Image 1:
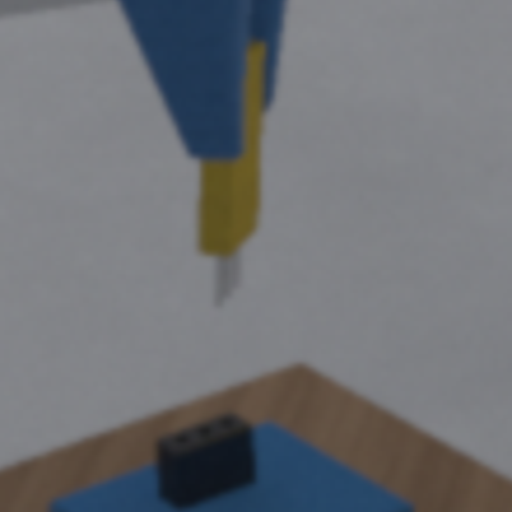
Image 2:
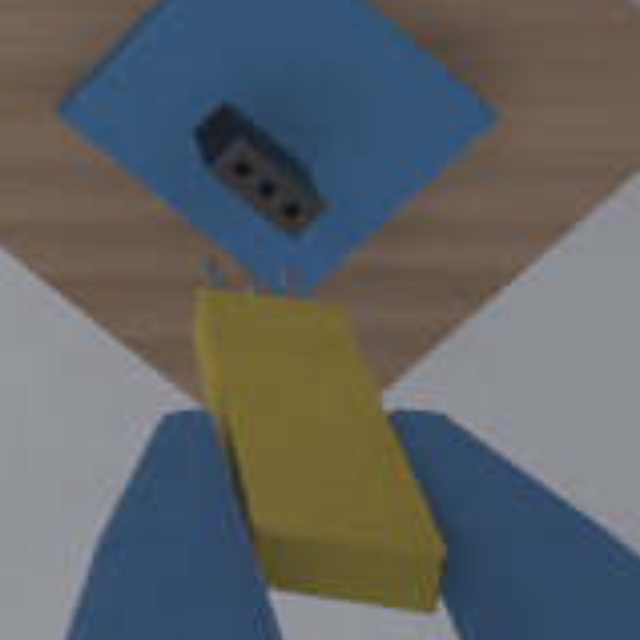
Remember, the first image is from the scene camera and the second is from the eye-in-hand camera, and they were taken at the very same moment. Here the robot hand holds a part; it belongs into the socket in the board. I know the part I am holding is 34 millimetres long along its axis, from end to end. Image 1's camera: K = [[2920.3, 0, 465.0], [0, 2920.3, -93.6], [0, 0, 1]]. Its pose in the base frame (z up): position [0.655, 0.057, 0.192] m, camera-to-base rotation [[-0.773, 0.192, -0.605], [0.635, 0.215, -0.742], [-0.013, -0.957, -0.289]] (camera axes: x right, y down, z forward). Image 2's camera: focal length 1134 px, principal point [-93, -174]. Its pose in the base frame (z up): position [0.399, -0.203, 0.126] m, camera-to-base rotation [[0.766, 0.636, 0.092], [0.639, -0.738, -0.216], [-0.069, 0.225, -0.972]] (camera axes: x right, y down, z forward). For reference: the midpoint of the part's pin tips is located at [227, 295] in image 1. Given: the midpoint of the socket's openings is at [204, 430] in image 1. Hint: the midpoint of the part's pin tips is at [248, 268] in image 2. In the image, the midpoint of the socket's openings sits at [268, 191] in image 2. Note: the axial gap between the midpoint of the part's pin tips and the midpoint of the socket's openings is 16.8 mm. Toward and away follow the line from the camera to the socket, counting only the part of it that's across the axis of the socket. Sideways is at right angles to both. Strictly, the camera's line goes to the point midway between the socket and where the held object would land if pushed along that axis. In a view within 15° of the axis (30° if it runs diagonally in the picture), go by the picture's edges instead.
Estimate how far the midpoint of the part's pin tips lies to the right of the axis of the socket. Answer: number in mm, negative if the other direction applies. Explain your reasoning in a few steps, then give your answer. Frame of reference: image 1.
Tip at [227, 295], socket at [204, 430]
Gap along the axis ≈ 16.8 mm
Pushed straight in, it lands at [231, 412]
Its miss has a component of 27.6 px to the right
Scale that way ≈ 7.63 px/mm
Offset = 27.6 / 7.63 = 3.6 mm
Answer: 3.6

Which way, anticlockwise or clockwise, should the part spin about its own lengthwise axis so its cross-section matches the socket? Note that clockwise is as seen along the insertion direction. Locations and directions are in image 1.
clockwise

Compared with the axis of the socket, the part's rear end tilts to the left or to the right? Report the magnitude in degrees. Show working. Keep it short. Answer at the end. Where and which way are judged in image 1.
Tip at [227, 295]
10 mm back along its center line: [229, 224]
If it were straight, that would be at [224, 225]
The difference has a component of 4.8 px to the right
At about 7.72 px/mm, that's 4.8 / 7.72 = 0.6 mm
Its rear end leans asin(0.6 / 10) = 3° that way, so its tip points to the left
Answer: 3° right

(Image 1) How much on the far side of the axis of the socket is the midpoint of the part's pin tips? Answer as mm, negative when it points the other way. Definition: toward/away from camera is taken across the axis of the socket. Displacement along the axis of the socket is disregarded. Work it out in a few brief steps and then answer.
Image 1: tip at [227, 295], socket at [204, 430]
Image 2: tip at [248, 268], socket at [268, 191]
Let g be the gap along the axis, d the offset away from image 1's camera, and s the offset to the right in image 1
s ≈ 3.6 mm
In image 1 it looks 17.2 mm out along the axis: 0.89 g + 0.45 d = 17.2
In image 2 it looks -4.3 mm across the axis (right is positive): -0.99 d + 0.15 s = -4.3
Solving: g = 16.9 mm, d = 4.9 mm
Answer: 4.9

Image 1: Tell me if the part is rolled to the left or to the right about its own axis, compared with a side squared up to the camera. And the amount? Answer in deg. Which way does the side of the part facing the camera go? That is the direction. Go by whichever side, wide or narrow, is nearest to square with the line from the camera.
Can't tell exactly from this view: probably between 42° left and 8° left. A closer look or another angle would help.
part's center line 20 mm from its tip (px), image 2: [297, 421]
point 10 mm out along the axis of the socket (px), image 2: [293, 247]
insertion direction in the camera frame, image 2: [0.07, -0.22, 0.97]
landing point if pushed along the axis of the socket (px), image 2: [213, 171]

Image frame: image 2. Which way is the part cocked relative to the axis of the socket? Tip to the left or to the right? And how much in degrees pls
1° right

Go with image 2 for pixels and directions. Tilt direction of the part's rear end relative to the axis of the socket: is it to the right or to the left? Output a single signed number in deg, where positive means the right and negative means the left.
-1

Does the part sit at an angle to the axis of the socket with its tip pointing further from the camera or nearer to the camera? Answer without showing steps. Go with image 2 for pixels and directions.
further

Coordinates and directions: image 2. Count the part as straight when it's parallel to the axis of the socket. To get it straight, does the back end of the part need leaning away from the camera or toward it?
Away from the camera

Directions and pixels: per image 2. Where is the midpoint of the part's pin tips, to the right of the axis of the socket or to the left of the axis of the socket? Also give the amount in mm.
4.5 mm left

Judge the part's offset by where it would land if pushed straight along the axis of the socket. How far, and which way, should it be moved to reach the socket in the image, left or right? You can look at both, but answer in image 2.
4.5 mm right
